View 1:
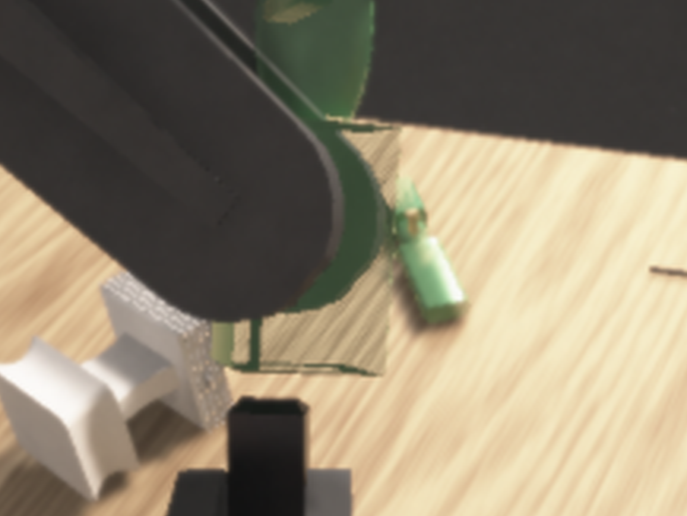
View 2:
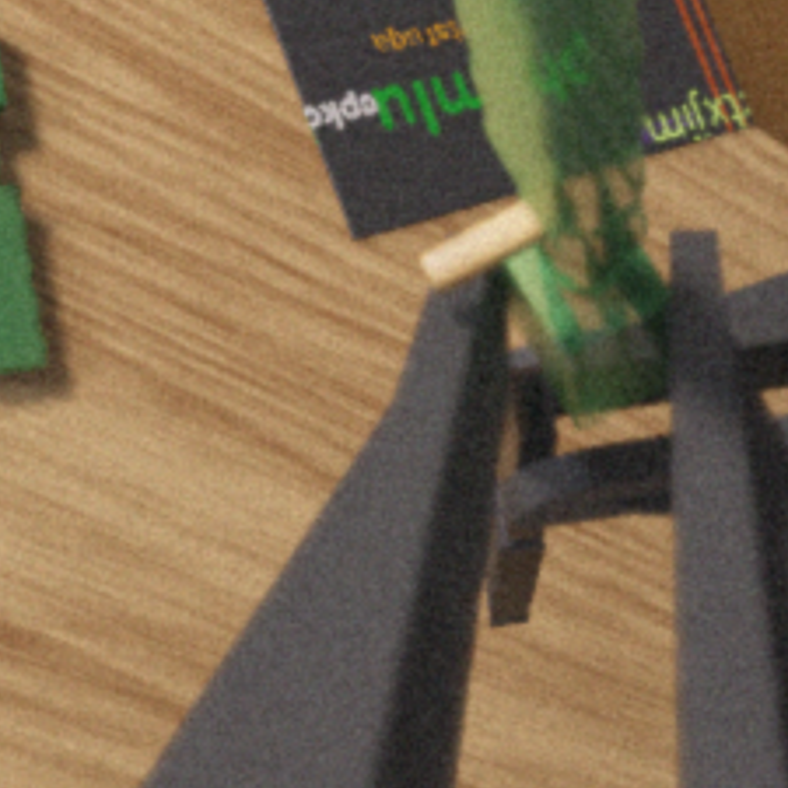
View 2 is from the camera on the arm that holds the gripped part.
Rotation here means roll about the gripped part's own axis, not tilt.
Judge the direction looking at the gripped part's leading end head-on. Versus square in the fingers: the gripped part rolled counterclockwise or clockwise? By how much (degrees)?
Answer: Clockwise, 30 degrees
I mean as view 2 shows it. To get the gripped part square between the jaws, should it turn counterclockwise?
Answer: No
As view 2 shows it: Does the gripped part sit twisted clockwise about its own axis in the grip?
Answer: No
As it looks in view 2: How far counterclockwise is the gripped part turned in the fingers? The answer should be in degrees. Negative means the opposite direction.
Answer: +30
